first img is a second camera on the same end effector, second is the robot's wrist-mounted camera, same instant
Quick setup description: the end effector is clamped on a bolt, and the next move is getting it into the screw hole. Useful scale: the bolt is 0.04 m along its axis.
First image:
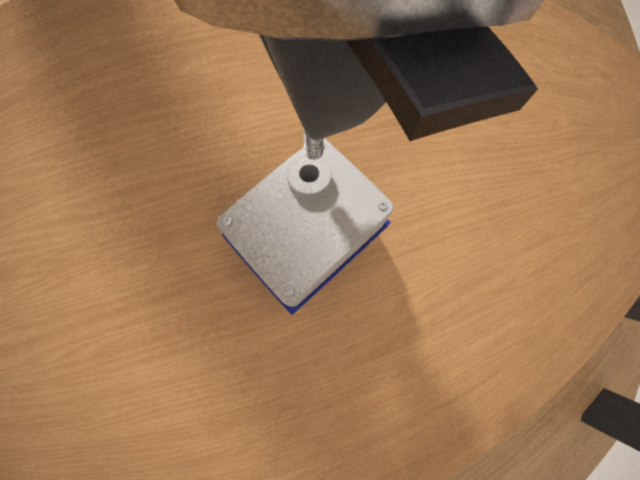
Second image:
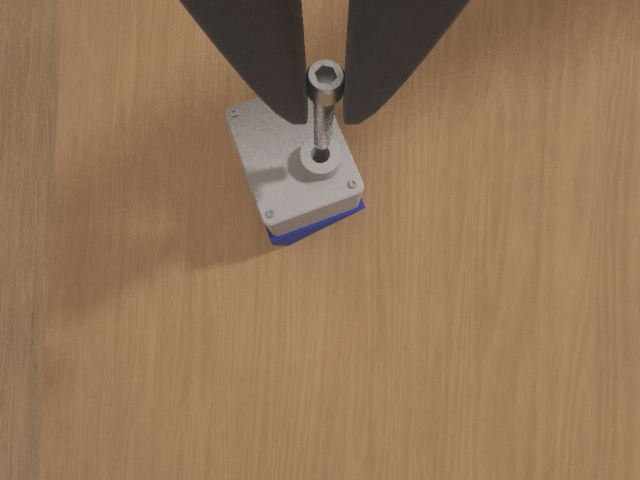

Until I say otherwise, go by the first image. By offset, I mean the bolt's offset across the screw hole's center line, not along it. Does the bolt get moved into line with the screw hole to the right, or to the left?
left
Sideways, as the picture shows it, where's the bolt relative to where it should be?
Too far right
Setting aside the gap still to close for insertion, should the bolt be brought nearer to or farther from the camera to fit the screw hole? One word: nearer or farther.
nearer
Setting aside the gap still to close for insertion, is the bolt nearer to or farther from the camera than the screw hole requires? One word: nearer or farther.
farther
